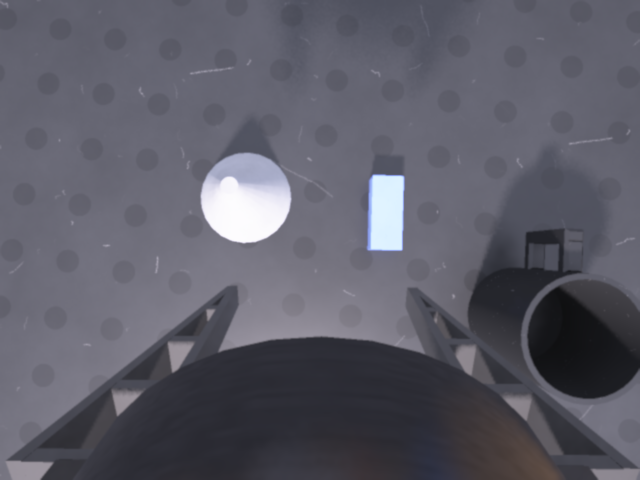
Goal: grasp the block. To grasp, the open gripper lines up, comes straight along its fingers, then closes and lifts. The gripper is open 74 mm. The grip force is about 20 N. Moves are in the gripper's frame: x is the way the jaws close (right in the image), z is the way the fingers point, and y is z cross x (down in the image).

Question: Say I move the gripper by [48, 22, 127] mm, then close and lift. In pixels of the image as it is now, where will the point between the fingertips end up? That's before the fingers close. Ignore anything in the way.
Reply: [382, 248]

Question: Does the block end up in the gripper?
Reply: Yes
